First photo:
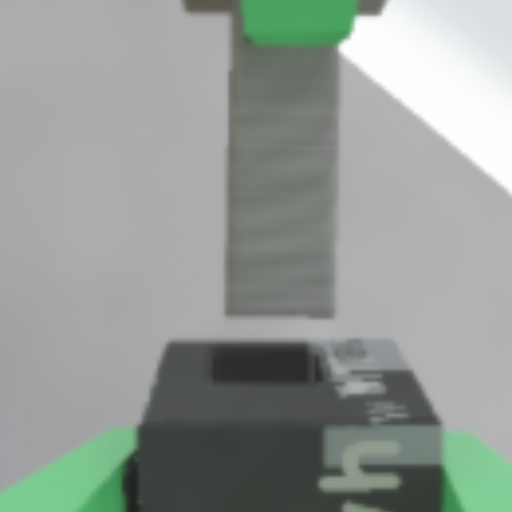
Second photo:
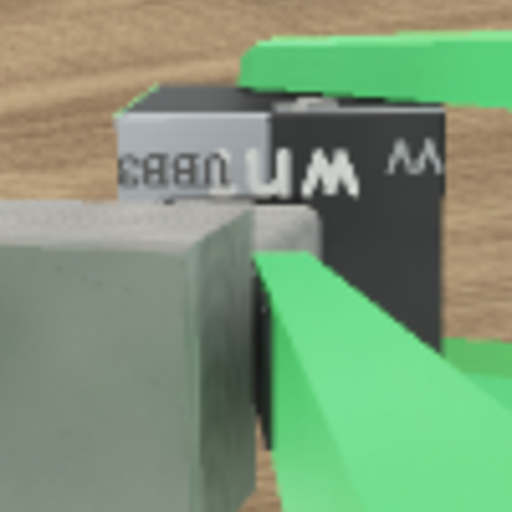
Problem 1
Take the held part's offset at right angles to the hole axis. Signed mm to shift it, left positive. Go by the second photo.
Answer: 3 mm
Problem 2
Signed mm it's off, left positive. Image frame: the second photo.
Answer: -3 mm
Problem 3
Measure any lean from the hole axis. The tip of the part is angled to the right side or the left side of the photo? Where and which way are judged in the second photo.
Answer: It is angled to the right side.
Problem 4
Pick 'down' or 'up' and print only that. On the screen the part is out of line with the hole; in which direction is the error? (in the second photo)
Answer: up
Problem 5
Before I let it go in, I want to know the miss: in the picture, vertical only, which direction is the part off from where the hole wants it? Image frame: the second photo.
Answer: Up
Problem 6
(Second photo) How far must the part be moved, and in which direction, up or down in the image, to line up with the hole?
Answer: 2 mm down
